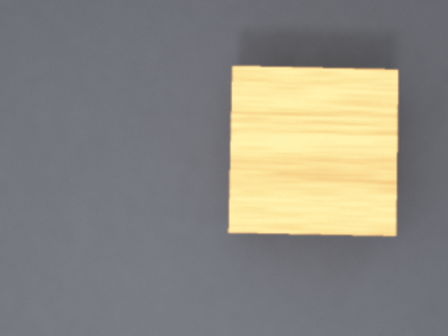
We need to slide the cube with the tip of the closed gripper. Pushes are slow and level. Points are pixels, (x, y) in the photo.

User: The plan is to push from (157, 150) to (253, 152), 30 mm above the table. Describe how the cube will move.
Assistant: It slides along with almost no turn.

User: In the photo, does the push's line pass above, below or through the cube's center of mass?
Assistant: Through it
